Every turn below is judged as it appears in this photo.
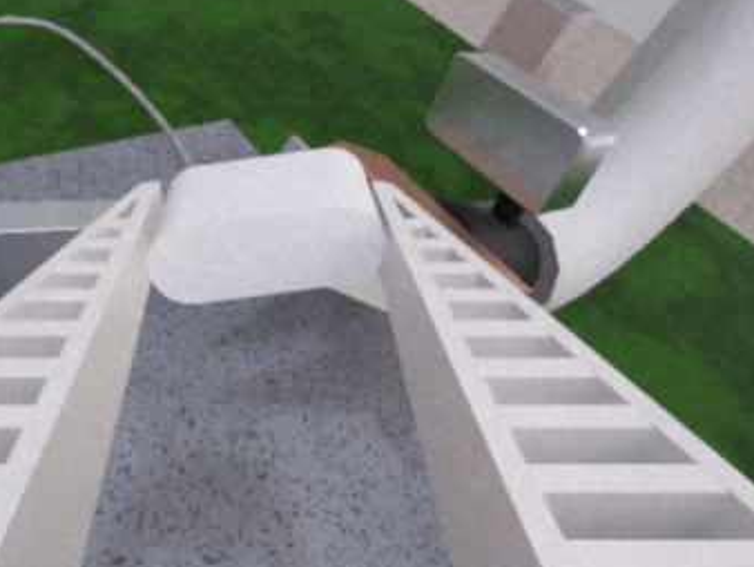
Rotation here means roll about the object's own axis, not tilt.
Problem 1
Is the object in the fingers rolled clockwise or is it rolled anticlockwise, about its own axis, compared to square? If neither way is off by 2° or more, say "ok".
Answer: Anticlockwise
